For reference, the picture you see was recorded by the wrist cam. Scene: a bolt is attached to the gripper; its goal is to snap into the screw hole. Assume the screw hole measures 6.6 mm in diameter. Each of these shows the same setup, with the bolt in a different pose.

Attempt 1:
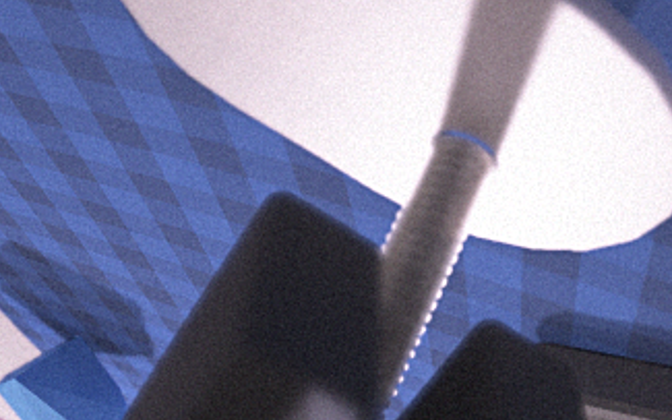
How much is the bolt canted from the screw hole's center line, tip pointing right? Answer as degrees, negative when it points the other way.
0

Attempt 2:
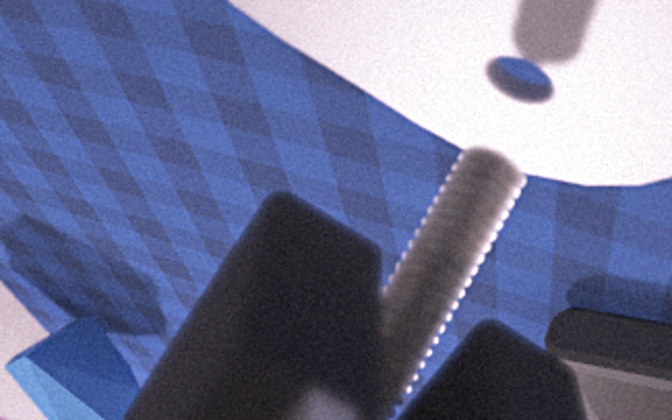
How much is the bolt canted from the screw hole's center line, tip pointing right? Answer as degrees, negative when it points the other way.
5

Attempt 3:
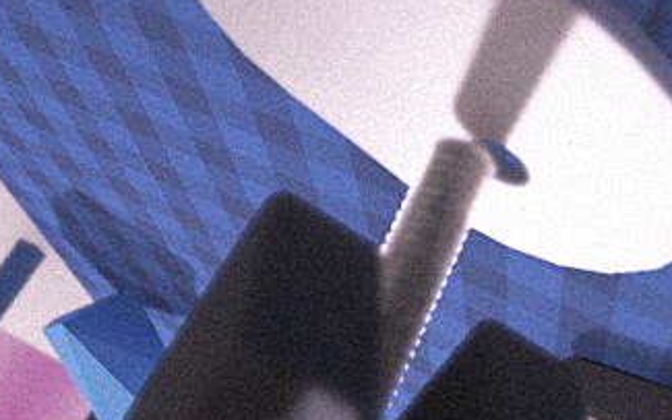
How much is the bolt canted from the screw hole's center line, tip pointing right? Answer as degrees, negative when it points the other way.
-8

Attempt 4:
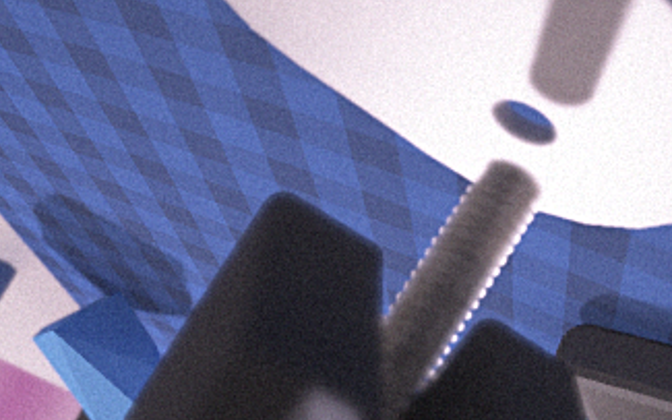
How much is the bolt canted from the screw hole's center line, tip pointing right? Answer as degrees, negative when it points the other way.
5
